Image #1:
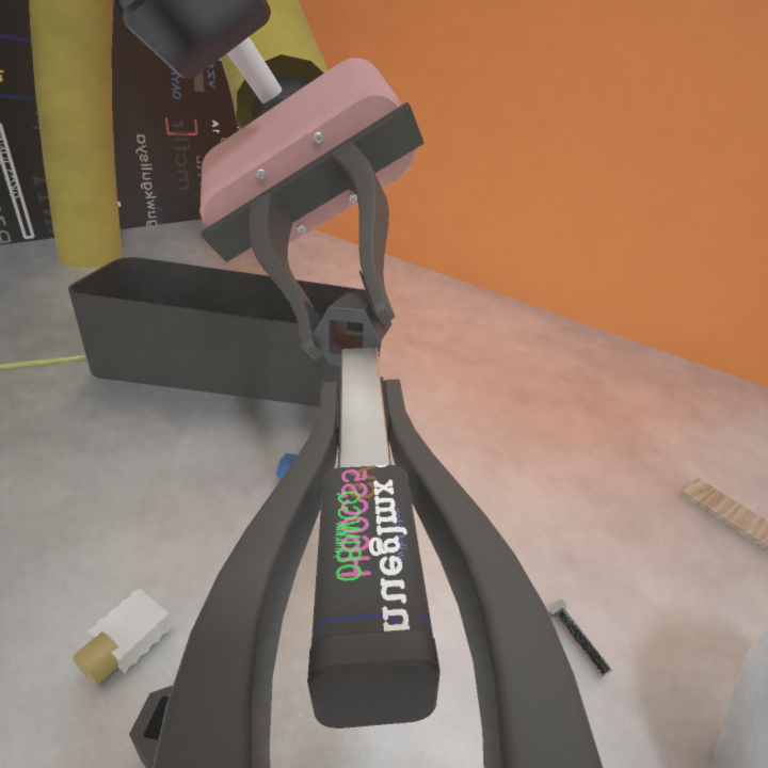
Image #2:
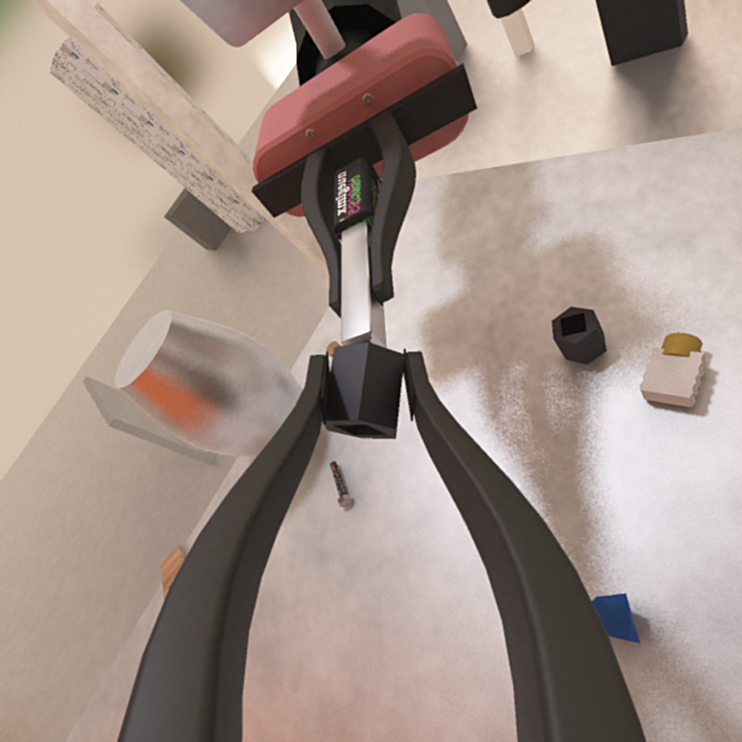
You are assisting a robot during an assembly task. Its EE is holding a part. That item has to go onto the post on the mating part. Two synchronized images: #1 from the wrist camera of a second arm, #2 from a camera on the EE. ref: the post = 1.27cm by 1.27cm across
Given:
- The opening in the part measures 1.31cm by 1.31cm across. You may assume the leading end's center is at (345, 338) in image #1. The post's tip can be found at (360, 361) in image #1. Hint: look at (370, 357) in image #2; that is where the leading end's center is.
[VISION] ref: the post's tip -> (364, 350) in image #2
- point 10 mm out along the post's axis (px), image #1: (359, 348)
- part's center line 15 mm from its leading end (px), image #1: (356, 327)
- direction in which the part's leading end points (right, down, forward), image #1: [-0.19, 0.39, -0.90]
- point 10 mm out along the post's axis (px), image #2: (365, 373)
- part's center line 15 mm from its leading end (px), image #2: (364, 400)
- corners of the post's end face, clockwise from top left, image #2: (344, 347), (370, 337), (384, 353), (358, 362)
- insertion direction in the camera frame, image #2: [-0.04, -0.82, 0.57]
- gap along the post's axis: 8.5 mm
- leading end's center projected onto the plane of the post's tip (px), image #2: (369, 337)
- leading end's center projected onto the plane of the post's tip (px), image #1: (345, 349)
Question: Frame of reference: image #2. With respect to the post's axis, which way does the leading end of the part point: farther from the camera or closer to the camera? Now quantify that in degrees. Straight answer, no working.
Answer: 15° closer
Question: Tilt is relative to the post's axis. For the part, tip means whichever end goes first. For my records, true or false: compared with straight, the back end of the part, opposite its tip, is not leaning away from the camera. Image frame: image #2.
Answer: False
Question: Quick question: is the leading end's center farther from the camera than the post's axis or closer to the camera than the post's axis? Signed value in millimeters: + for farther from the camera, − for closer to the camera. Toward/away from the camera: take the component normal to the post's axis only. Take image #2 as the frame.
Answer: -6.9
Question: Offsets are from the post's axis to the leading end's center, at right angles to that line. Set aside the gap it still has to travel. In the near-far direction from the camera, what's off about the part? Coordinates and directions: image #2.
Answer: It's too near the camera.
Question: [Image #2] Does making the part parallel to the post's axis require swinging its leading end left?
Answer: yes
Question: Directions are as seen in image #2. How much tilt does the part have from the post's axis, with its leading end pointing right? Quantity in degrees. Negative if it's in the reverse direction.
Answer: 9
